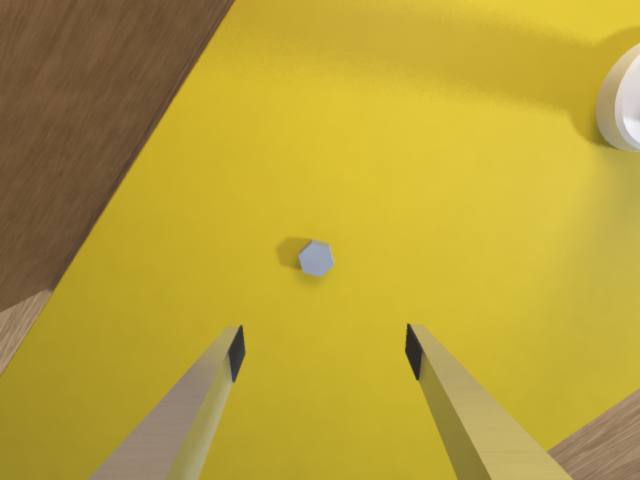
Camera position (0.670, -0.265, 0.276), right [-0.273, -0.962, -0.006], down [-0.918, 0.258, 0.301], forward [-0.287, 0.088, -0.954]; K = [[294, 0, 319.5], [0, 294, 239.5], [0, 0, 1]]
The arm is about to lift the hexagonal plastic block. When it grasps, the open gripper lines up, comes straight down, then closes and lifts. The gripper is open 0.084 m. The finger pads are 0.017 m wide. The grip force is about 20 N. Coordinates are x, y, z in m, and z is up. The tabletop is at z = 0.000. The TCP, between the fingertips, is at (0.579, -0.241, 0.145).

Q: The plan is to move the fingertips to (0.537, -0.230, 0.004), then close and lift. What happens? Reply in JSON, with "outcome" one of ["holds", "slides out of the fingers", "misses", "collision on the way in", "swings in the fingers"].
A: {"outcome": "misses"}

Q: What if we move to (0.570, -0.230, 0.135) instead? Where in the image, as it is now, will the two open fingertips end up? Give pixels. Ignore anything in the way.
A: (235, 345) and (383, 344)

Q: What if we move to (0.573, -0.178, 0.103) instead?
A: (175, 329) and (299, 327)

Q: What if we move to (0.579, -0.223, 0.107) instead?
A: (232, 309) and (362, 307)
